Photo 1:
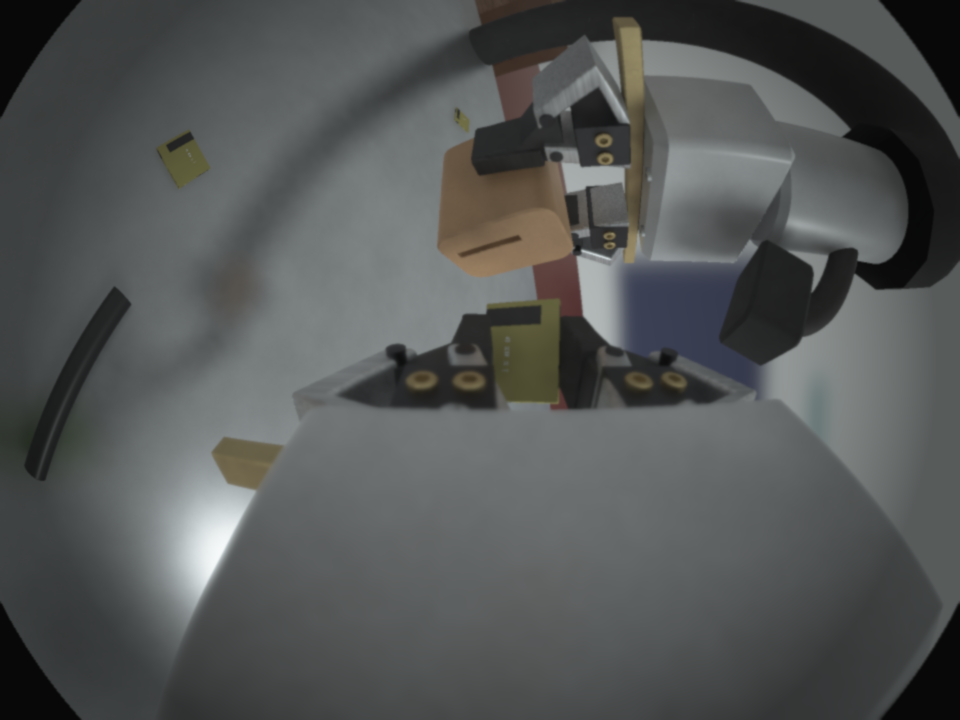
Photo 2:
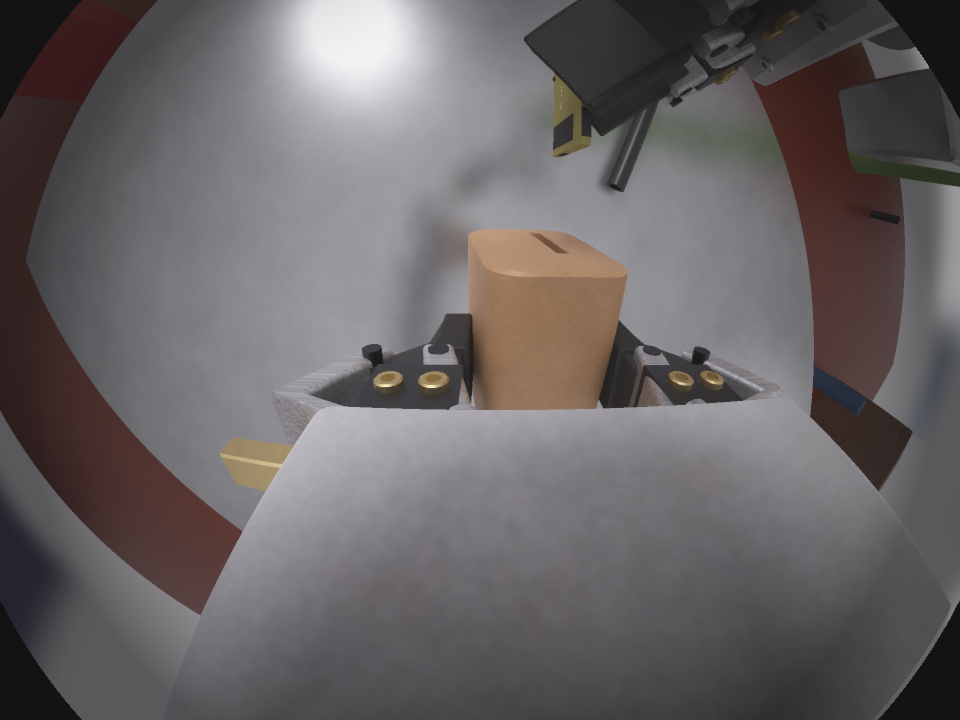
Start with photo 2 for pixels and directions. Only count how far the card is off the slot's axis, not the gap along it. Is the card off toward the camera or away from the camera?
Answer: toward the camera

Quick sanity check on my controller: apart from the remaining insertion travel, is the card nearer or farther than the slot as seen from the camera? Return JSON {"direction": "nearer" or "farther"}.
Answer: {"direction": "nearer"}

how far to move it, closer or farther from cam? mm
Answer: farther, 11.2 mm

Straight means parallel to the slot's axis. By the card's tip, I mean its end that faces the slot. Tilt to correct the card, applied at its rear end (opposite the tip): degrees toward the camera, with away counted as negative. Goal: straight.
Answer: 5°

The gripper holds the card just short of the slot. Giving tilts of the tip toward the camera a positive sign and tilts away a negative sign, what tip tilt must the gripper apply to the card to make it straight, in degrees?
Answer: -5°

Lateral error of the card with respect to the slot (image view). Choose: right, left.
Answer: Right
